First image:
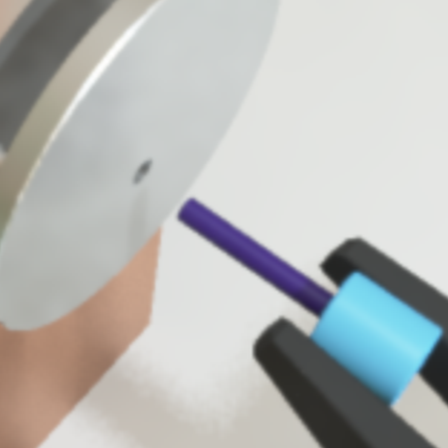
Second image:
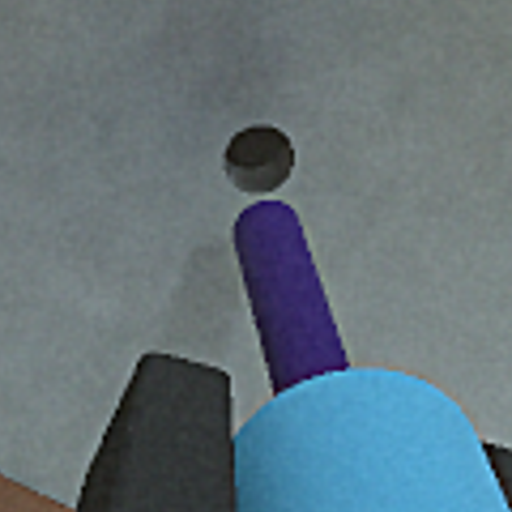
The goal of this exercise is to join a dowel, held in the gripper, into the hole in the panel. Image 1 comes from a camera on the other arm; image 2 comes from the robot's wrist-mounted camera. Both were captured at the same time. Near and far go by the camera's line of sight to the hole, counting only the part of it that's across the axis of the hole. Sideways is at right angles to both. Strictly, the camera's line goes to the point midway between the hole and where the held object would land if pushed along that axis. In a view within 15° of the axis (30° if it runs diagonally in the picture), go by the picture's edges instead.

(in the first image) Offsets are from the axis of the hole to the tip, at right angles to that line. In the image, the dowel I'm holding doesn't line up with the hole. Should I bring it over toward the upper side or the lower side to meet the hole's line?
upper
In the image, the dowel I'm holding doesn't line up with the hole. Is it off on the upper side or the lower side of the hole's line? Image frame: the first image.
lower
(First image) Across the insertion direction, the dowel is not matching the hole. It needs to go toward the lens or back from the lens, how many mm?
Toward the lens, 1.4 mm.
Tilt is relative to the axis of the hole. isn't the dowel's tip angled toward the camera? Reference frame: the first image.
yes
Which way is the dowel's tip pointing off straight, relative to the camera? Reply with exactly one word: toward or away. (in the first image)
toward
